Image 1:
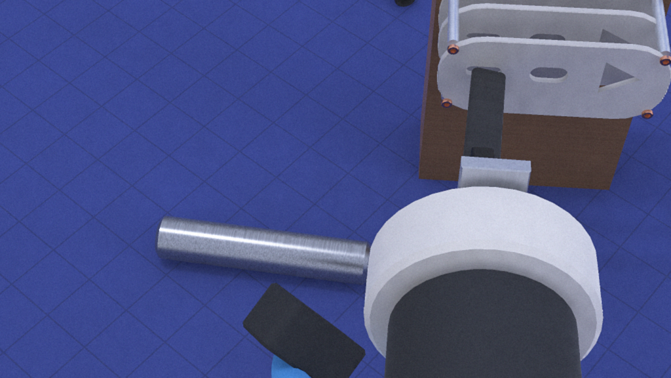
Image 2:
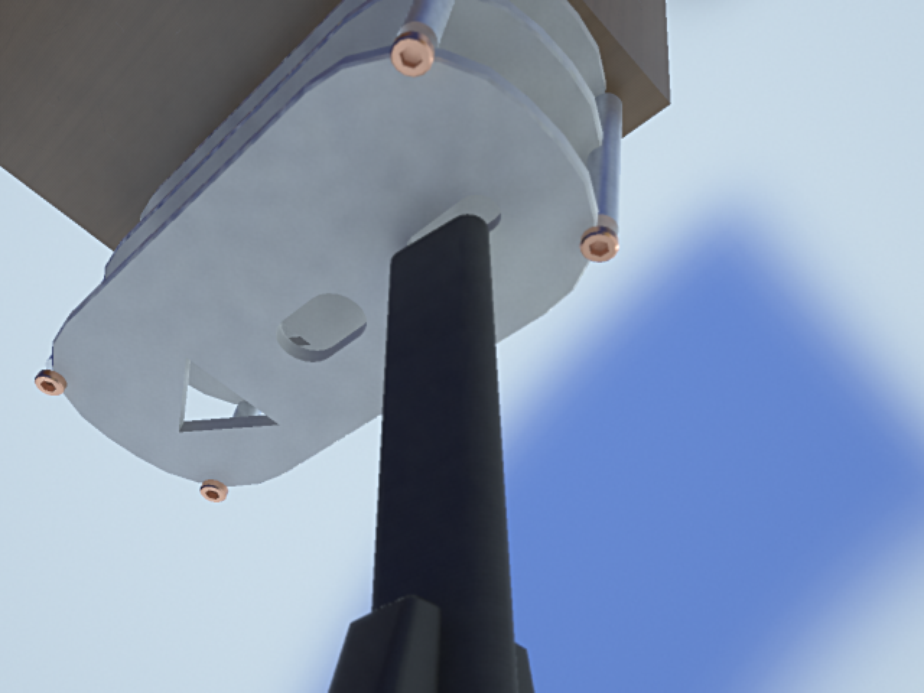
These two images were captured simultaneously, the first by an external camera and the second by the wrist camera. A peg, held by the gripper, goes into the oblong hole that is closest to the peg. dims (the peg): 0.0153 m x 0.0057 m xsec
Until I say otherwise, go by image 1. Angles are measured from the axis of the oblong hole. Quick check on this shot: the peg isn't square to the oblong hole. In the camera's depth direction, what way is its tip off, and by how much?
Away from the camera, 9°
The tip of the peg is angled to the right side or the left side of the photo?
It is angled to the right side.
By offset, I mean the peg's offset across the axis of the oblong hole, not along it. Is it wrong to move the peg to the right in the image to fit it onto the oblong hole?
Yes
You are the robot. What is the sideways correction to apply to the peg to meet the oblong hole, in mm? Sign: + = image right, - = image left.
-2.2 mm
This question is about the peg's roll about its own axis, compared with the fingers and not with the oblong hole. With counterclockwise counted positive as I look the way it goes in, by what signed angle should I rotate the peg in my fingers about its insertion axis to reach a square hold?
9°
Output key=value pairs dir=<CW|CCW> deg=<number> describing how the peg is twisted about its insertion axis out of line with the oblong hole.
dir=CW deg=8
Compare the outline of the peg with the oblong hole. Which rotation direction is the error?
Clockwise
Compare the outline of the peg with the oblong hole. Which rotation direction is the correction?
Counterclockwise
